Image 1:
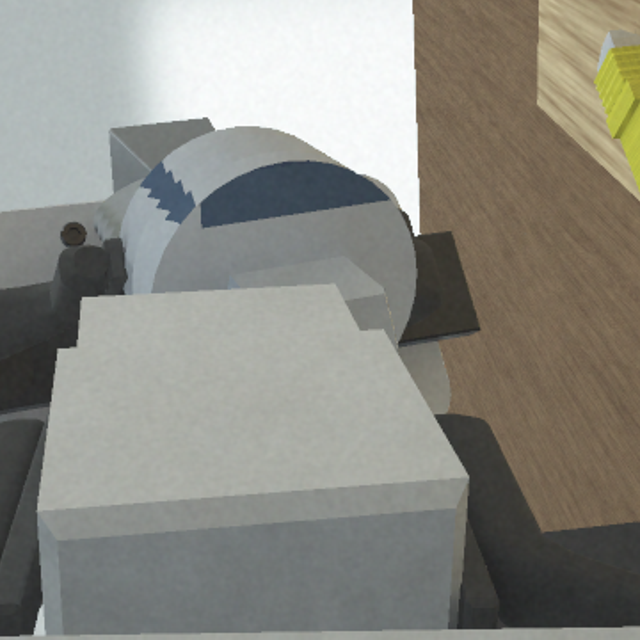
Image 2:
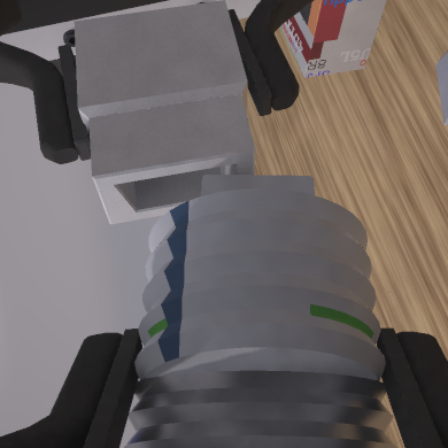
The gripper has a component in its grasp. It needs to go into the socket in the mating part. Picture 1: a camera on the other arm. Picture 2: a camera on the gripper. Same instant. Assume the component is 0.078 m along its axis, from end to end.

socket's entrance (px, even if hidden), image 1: (210, 356)
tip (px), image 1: (327, 336)
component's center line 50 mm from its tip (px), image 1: (203, 206)
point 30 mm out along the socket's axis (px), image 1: (190, 250)
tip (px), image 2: (256, 187)
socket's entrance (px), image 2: (179, 189)
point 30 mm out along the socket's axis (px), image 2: (207, 363)
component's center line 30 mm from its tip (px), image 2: (259, 361)
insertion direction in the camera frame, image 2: [-0.20, -0.77, 0.61]
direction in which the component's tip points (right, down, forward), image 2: [0.00, -0.77, 0.64]
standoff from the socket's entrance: 2.0 mm
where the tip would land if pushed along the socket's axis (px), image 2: (254, 178)
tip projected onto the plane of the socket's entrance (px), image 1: (331, 344)

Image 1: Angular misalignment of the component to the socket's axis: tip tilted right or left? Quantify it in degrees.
right, 11°

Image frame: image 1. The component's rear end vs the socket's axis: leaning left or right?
left

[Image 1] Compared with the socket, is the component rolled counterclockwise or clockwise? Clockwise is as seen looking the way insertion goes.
clockwise

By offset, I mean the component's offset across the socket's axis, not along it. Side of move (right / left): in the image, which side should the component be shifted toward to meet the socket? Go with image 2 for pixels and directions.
Left

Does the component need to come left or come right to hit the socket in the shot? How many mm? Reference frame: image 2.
Left, 13.3 mm

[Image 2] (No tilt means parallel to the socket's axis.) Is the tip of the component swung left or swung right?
It's swung right.

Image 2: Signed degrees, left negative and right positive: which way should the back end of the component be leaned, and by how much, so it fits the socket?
+11°

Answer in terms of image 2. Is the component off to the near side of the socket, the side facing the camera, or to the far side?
far

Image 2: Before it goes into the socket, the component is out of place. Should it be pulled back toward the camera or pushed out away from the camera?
Pulled back
